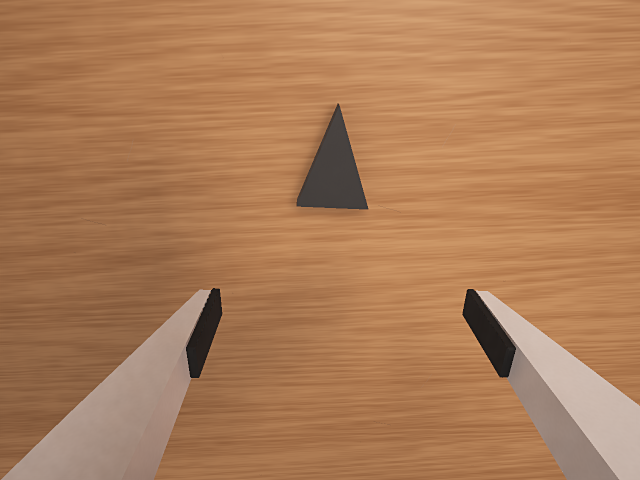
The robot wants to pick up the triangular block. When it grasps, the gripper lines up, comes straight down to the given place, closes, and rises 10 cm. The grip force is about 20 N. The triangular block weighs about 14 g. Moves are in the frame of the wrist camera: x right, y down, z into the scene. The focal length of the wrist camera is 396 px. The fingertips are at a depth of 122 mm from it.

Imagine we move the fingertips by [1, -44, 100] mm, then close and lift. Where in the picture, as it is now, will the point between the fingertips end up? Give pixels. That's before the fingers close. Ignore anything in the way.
[333, 194]

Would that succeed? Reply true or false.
true
